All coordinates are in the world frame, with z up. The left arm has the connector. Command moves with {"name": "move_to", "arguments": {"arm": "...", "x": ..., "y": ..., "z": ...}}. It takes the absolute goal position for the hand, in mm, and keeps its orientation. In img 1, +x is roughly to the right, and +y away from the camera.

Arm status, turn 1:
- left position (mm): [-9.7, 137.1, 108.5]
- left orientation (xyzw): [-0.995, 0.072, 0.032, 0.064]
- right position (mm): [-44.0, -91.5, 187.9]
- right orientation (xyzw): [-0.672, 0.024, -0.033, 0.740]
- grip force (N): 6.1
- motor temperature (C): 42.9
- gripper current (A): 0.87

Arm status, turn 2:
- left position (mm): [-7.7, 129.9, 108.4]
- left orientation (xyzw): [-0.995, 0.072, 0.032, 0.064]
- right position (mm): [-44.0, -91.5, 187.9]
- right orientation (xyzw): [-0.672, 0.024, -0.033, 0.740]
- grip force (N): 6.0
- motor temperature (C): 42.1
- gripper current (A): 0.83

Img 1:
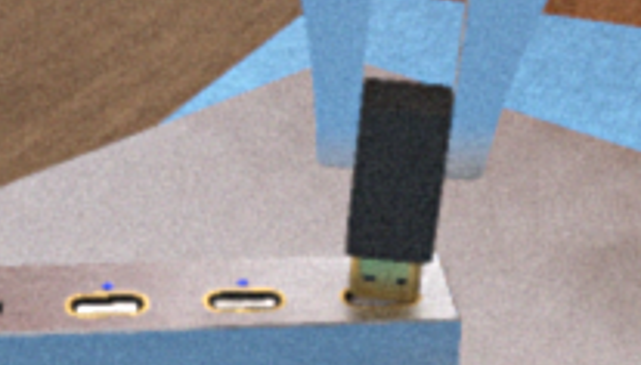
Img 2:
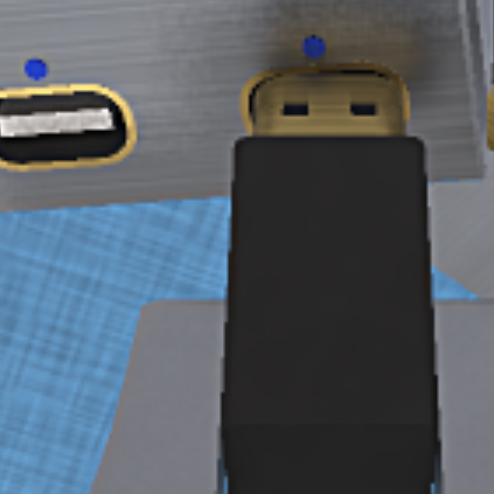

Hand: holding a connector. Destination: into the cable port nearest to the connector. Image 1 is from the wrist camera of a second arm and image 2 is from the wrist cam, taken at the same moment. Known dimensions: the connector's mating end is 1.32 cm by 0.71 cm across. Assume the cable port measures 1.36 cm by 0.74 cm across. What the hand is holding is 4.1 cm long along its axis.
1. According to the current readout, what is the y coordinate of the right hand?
-91.5 mm
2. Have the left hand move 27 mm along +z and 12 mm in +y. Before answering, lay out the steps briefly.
Now at [-7.7, 129.9, 108.4]
Move by [0.0, 12.0, 27.0]
x: -7.7 + 0.0 = -7.7
y: 129.9 + 12.0 = 141.9
z: 108.4 + 27.0 = 135.4
Final answer: {"name": "move_to", "arguments": {"arm": "left", "x": -7.7, "y": 141.9, "z": 135.4}}
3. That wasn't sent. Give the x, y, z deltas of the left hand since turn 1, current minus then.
[2.0, -7.2, -0.1]
